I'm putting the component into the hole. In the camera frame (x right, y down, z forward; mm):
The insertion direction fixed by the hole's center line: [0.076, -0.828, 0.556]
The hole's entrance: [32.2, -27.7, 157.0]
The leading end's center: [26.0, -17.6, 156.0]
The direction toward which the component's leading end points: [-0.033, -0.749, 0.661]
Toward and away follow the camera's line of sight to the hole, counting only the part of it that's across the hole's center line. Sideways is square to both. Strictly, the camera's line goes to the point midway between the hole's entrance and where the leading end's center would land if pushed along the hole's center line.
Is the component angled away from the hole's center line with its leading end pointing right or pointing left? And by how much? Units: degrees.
Left, 7 degrees

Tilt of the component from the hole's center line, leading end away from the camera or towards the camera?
Away

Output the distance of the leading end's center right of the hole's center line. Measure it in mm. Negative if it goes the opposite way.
-6.3

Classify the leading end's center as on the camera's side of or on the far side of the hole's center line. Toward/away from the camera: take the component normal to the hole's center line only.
Far side
